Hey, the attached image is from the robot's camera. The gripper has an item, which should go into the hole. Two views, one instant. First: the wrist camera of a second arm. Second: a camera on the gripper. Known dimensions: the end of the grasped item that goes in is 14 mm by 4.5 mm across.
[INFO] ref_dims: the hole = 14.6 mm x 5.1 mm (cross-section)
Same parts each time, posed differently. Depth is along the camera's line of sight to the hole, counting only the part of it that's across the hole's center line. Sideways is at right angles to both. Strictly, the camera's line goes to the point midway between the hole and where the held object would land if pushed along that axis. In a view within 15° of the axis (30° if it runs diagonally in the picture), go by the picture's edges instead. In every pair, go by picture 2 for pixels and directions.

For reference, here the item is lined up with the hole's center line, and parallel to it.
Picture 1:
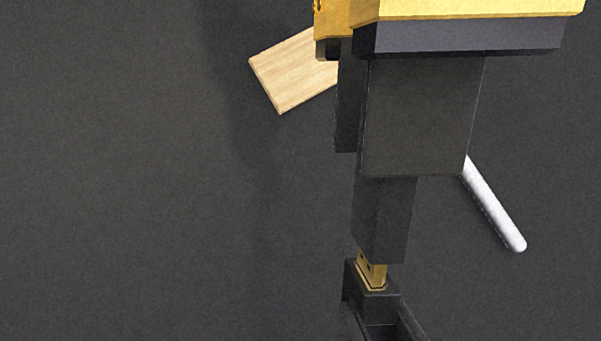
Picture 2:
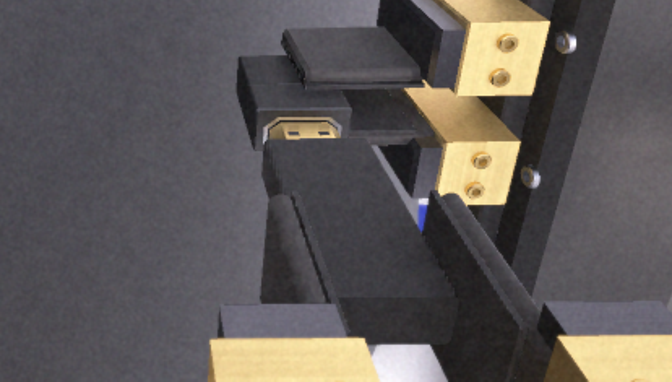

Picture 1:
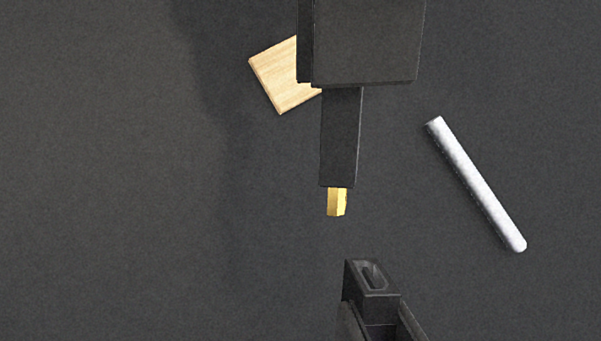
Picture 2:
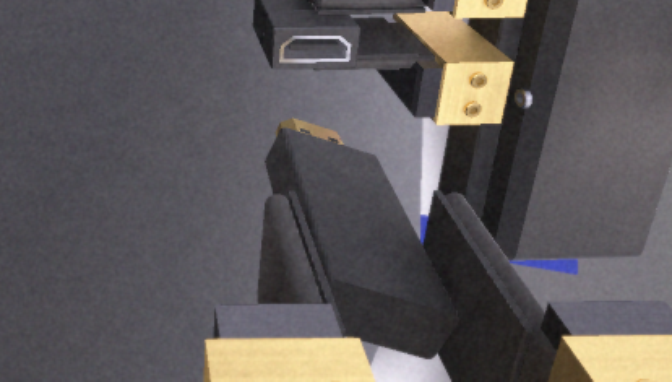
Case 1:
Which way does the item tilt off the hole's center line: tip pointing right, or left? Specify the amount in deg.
Right, 2 degrees
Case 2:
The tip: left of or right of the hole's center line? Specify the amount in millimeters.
Left, 9.5 mm
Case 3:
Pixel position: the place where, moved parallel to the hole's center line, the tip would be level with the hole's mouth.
[289, 87]
